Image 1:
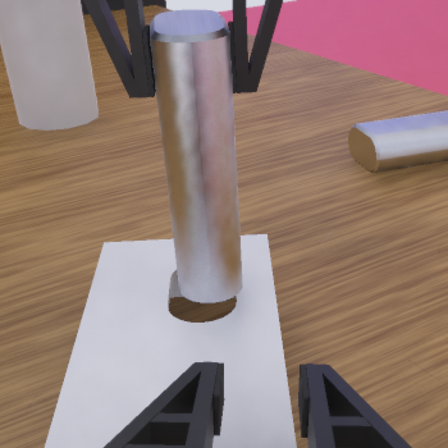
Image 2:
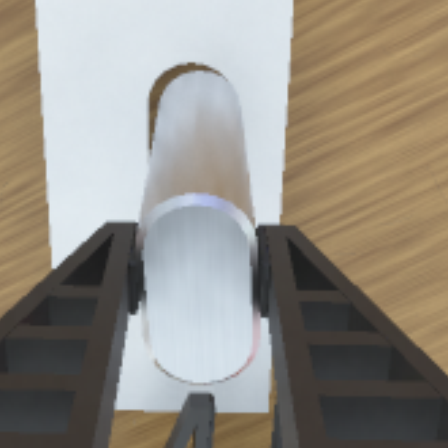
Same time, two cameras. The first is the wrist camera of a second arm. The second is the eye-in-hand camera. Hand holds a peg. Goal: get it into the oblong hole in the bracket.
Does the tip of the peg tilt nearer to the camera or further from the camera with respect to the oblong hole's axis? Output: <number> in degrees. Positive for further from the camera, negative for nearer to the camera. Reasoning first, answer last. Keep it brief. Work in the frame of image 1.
If it were straight, the peg would be seen about 60° from end-on
It's seen about 60° from end-on
Its tail end leans 60 - 60 = 0°
So: 0

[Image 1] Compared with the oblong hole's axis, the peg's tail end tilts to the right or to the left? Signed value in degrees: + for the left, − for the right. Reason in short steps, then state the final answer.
Tip at (209, 276)
50 mm back along its center line: (194, 96)
If it were straight, that would be at (194, 96)
The difference has a component of 0.0 px to the left
At about 4.15 px/mm, that's 0.0 / 4.15 = 0.0 mm
Its tail end leans asin(0.0 / 50) = 0° that way
So: 0

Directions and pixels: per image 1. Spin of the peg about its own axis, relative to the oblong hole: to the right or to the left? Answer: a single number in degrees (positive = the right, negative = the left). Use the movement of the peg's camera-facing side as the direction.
4

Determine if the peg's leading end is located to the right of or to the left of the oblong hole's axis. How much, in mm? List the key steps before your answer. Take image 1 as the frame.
Tip at (209, 276), oblong hole at (202, 289)
Gap along the axis ≈ 3.9 mm
Pushed straight in, it lands at (210, 288)
Its miss has a component of 8.3 px to the right
Scale that way ≈ 3.47 px/mm
Offset = 8.3 / 3.47 = 2.4 mm
So: 2.4 mm right

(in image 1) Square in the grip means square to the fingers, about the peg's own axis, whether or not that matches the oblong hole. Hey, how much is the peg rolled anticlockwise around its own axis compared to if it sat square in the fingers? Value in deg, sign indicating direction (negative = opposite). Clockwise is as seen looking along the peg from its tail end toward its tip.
4
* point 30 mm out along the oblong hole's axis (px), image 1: (193, 191)
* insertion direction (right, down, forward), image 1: [0.03, 0.81, 0.59]
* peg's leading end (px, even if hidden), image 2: (201, 141)
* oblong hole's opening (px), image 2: (191, 137)
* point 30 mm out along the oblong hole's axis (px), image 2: (188, 190)
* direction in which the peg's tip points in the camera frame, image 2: [0.02, -0.41, 0.91]
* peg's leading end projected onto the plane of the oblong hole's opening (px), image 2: (202, 135)
